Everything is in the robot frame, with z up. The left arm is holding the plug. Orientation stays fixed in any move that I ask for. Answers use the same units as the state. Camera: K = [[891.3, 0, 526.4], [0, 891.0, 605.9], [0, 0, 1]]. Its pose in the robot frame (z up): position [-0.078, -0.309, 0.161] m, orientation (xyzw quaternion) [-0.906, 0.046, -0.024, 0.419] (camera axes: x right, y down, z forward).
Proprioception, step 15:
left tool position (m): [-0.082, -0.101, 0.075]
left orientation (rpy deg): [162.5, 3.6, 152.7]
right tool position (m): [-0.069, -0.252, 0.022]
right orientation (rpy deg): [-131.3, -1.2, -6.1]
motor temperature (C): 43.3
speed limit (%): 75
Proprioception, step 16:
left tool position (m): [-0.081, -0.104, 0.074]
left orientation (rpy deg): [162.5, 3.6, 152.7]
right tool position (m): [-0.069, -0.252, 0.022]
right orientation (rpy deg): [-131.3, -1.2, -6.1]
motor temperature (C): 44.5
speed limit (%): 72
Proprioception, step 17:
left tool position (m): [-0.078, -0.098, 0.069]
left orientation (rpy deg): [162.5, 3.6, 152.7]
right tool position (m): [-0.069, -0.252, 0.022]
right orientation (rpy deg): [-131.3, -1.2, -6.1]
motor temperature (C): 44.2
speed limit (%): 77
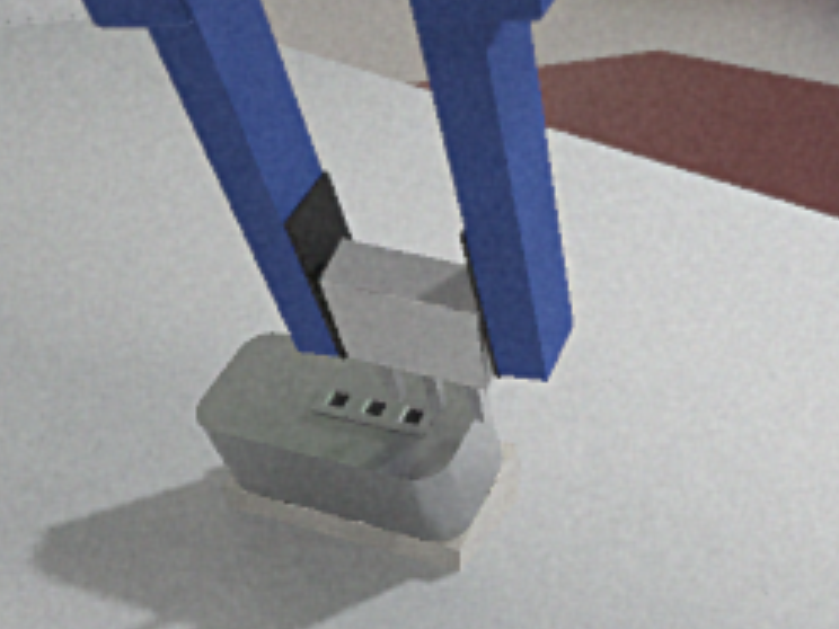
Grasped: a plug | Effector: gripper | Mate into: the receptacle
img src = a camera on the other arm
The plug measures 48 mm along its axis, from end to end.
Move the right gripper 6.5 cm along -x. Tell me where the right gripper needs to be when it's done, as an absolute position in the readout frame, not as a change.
[-0.134, -0.252, 0.022]
